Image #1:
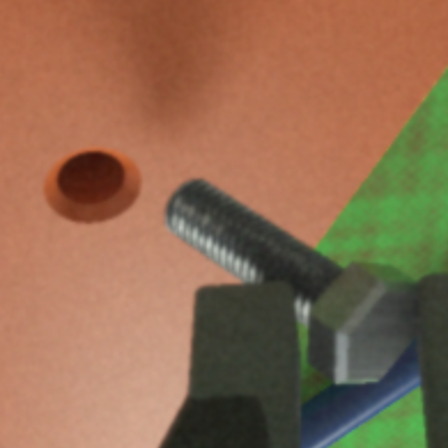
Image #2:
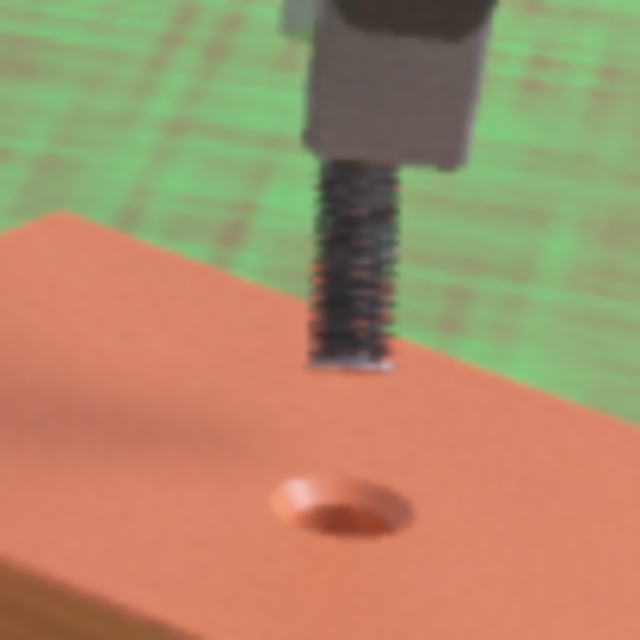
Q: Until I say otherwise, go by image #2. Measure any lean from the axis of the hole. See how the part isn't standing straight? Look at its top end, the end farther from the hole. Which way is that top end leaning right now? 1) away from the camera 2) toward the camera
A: 1

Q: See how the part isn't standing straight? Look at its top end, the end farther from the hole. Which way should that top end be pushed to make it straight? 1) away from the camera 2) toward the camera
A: 2

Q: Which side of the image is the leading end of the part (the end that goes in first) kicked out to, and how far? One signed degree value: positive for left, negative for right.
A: -4°

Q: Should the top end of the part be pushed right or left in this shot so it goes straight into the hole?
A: Right.

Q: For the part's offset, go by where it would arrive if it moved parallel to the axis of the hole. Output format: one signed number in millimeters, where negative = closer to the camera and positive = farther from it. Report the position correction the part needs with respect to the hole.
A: -7.7

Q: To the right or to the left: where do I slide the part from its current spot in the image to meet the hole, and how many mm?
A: To the right, 0.7 mm

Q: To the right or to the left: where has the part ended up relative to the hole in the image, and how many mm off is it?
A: To the left, 0.7 mm

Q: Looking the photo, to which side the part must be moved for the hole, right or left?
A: Right
